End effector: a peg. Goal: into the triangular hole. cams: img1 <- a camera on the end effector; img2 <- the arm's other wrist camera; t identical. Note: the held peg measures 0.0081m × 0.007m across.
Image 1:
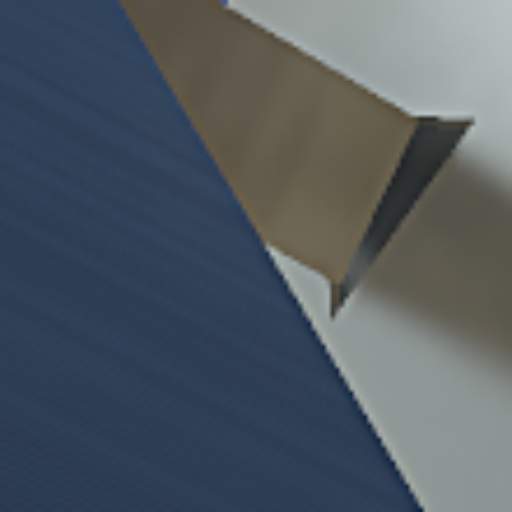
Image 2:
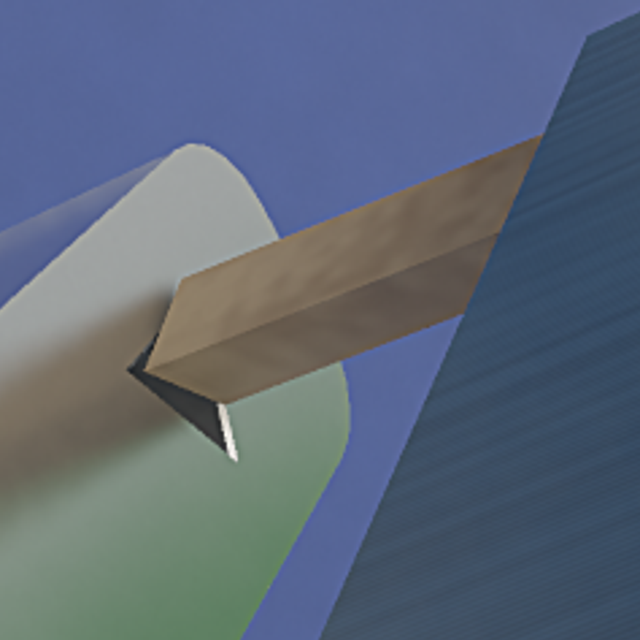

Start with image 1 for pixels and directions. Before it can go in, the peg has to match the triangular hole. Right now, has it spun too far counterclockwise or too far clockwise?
counterclockwise

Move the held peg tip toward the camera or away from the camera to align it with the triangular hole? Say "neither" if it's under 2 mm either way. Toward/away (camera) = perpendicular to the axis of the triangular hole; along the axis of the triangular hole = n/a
neither

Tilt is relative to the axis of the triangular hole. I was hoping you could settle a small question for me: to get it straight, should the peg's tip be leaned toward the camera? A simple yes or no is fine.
Yes

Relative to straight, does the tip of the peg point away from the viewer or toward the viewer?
away

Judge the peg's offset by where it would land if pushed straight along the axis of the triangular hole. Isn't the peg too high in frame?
No
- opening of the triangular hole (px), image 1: (373, 181)
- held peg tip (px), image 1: (349, 185)
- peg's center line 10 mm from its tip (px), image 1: (184, 90)
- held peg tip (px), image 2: (184, 351)
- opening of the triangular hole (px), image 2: (188, 372)
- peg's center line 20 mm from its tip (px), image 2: (477, 236)
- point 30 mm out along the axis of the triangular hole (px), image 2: (630, 176)
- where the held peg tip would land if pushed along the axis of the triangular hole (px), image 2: (180, 352)
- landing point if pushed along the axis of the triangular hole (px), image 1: (354, 188)
